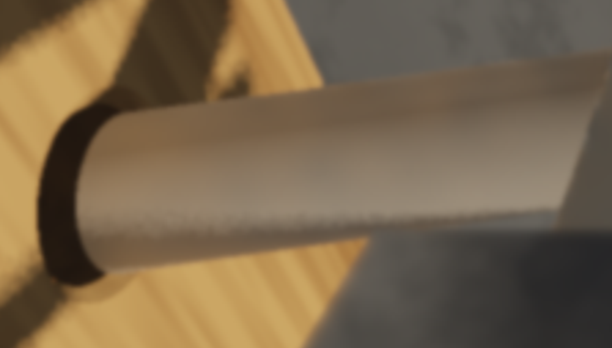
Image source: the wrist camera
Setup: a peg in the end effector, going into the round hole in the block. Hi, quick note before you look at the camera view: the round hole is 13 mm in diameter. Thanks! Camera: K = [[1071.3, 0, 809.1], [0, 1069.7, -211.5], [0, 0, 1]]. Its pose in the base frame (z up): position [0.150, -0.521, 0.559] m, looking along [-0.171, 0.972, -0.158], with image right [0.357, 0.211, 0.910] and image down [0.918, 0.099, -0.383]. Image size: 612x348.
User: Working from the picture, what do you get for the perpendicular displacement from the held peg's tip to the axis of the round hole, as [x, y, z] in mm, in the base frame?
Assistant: [-0.4, -1.4, 0.4]
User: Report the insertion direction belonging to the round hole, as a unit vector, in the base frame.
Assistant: [-0.25, -0.22, -0.94]
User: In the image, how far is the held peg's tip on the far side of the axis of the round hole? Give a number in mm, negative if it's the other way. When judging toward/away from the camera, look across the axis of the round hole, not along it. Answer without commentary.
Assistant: +1
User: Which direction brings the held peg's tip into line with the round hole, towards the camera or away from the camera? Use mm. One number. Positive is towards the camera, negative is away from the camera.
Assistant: +1
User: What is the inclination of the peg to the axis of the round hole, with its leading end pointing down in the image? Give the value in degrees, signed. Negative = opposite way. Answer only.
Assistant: +1
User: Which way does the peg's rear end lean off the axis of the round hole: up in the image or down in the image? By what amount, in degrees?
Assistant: up, 1 deg
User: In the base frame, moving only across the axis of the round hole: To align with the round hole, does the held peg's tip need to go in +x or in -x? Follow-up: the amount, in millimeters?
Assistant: 0 mm
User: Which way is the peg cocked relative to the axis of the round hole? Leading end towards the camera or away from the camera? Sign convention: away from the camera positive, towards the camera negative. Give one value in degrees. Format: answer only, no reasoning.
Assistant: -2
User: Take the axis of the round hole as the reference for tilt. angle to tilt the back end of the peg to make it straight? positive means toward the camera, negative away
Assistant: +2°
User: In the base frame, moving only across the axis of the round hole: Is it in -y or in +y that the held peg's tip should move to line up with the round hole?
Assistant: -y
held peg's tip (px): x=125, y=191
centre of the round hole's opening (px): x=108, y=190
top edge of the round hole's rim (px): x=114, y=101
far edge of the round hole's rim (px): x=159, y=184
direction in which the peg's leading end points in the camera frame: [-0.99, 0.12, -0.06]
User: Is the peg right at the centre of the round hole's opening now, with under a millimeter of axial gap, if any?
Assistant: yes
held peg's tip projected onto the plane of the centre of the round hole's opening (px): x=120, y=192
